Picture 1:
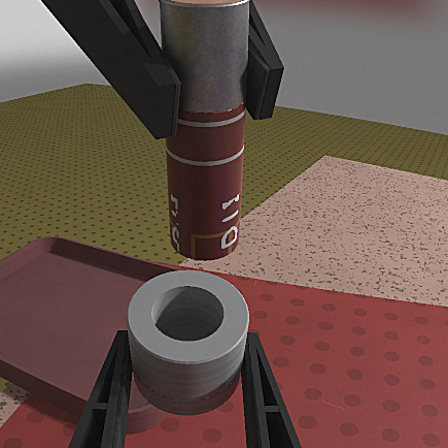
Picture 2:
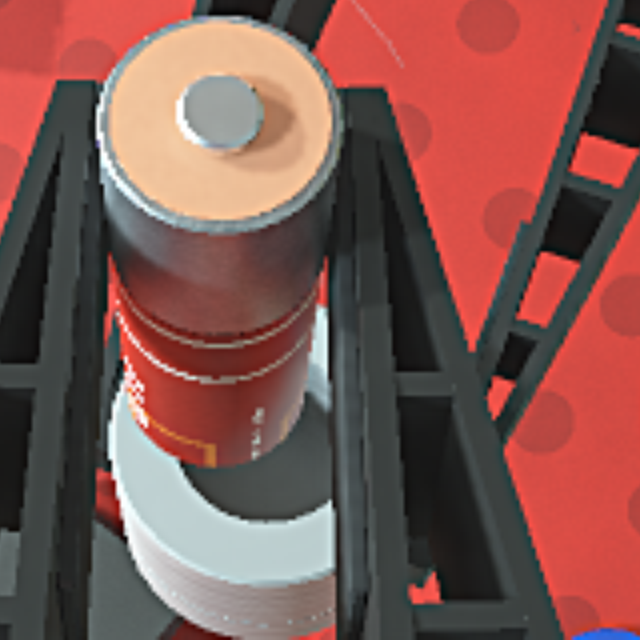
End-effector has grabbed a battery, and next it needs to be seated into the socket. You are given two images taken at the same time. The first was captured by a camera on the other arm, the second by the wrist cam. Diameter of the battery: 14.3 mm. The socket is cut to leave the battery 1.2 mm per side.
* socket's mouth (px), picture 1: (187, 312)
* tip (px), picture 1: (204, 238)
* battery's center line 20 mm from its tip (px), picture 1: (204, 155)
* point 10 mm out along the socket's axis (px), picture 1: (188, 282)
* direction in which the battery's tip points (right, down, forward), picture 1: [0.01, 0.81, 0.58]
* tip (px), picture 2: (215, 384)
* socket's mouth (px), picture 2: (267, 436)
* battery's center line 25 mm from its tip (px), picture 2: (217, 274)
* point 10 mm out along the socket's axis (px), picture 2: (268, 400)
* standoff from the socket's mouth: 19.5 mm
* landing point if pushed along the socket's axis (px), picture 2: (219, 457)
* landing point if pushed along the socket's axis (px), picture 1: (201, 301)
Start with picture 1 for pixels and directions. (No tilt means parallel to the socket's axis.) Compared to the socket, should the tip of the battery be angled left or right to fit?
Left.
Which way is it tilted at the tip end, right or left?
right
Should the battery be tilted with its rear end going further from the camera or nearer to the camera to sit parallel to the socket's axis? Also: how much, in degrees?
1° nearer
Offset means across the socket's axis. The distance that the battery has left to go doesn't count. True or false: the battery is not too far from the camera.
False
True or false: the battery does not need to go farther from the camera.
True
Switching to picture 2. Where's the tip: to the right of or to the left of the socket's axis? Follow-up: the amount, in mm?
4.3 mm left
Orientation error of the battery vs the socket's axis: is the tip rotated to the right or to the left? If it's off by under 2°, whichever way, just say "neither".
neither
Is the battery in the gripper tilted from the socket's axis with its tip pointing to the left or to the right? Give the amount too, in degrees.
1° left
